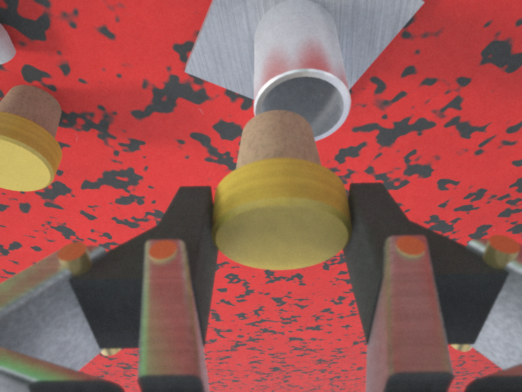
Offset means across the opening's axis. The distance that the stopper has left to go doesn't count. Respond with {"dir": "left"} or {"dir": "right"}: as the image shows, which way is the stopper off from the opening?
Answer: {"dir": "left"}

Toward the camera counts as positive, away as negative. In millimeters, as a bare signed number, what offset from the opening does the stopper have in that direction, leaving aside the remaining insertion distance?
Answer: -2

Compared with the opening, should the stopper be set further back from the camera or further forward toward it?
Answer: Further forward
